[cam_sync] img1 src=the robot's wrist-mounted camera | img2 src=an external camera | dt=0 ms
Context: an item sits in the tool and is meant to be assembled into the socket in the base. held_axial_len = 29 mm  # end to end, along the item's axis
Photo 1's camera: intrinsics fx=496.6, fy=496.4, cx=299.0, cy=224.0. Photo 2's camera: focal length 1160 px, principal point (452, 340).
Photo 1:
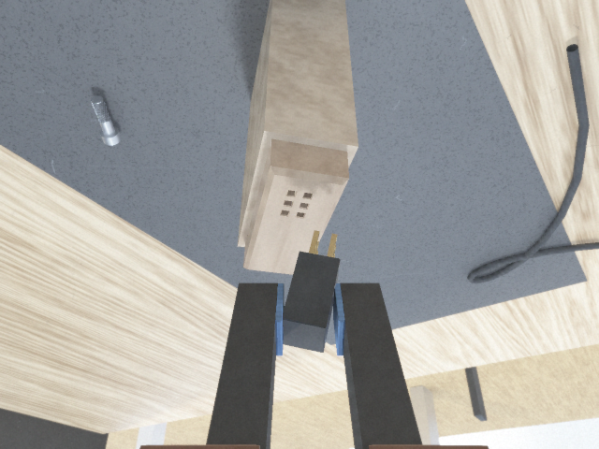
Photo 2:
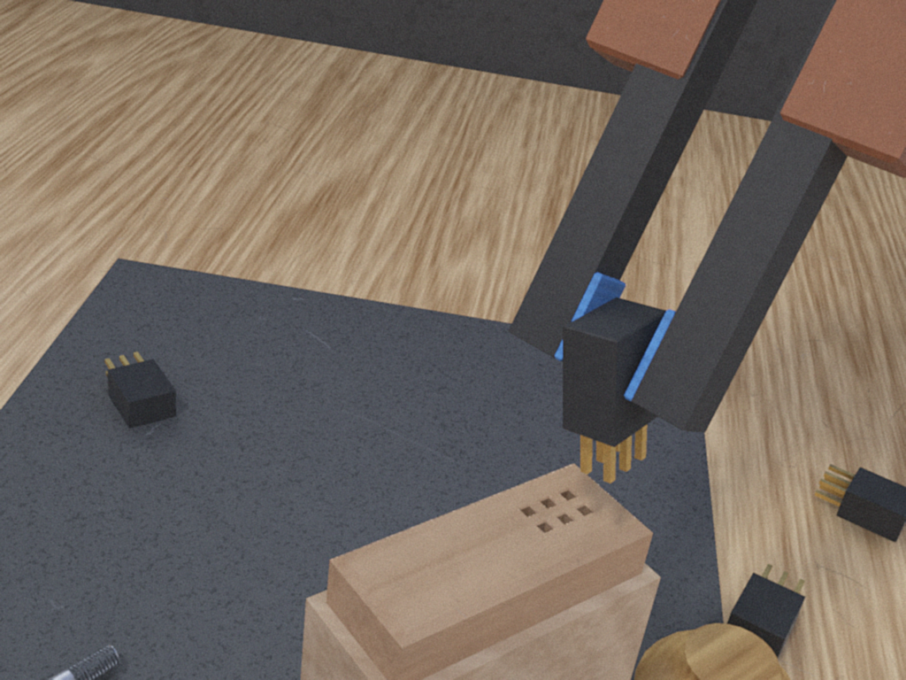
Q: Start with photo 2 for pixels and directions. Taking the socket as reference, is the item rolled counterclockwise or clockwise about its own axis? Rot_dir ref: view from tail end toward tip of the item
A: counterclockwise
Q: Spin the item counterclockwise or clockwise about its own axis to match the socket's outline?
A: clockwise
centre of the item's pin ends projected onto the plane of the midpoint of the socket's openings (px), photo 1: (323, 201)
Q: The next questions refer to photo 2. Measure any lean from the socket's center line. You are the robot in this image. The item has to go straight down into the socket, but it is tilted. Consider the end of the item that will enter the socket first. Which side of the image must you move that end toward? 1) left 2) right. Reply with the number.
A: 1
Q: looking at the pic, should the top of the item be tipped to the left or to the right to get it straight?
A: right
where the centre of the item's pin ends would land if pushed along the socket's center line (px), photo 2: (597, 528)
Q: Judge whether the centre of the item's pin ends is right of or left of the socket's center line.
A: right
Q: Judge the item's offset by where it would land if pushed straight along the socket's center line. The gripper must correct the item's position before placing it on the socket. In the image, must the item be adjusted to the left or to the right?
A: To the left
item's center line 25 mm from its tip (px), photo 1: (306, 321)
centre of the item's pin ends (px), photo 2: (613, 464)
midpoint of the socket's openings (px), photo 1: (296, 204)
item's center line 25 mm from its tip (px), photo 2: (616, 341)
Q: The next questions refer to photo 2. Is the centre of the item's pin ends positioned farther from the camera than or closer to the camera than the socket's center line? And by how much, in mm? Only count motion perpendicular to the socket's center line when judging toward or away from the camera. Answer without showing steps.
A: closer, 2.3 mm
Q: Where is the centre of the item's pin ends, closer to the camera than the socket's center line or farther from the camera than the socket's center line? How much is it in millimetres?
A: closer, 2.3 mm
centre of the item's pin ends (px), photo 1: (324, 243)
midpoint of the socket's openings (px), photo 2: (556, 509)
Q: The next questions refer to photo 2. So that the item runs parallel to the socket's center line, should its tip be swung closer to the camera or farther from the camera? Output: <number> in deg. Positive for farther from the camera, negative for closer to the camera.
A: 6
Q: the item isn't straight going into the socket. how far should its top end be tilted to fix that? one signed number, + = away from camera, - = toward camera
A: -6°
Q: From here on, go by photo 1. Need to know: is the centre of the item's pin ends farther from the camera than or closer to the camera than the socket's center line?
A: closer
